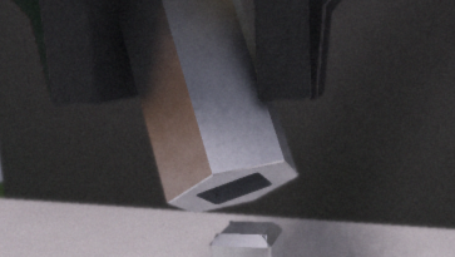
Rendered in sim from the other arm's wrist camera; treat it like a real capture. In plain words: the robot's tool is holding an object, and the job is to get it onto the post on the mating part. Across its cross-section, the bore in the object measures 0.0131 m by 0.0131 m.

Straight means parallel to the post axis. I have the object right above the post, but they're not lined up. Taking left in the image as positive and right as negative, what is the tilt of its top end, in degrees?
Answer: 13°

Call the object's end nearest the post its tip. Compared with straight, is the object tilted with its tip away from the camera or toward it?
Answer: It's tilted with its tip toward the camera.

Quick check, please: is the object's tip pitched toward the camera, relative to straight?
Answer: Yes

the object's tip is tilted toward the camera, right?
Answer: yes

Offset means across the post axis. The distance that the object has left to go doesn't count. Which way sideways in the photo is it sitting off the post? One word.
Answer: left

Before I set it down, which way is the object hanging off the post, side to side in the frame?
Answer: Left
